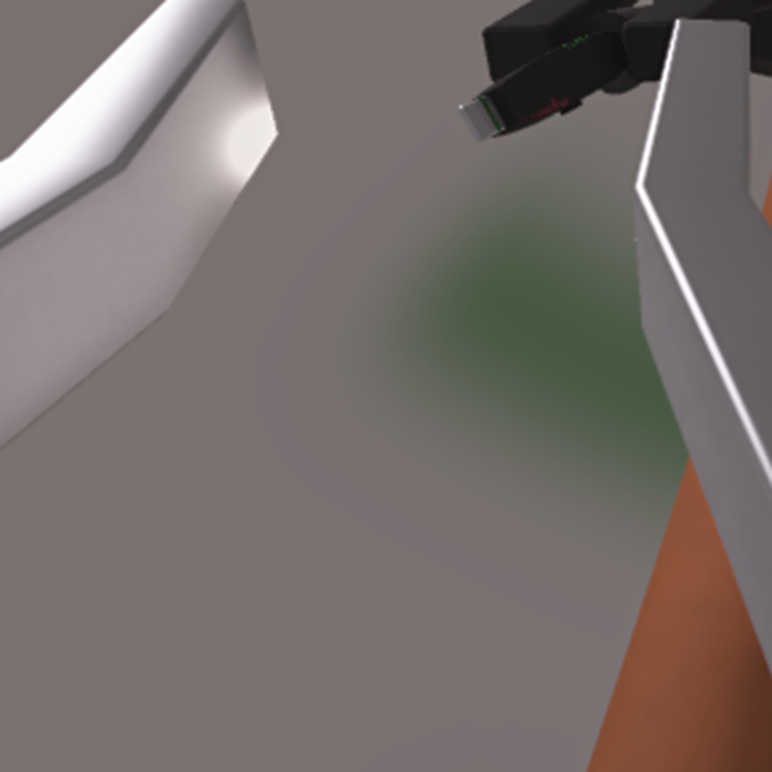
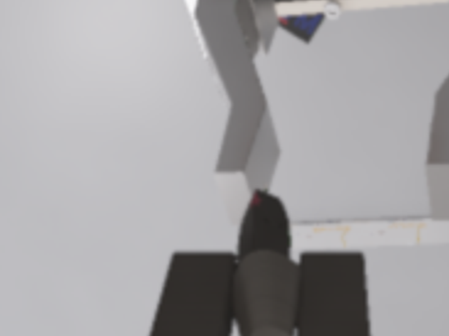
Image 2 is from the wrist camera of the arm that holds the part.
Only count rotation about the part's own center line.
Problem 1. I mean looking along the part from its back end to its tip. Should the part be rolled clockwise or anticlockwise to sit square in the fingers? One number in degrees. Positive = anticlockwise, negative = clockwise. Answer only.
25
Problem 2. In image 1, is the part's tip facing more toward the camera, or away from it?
toward
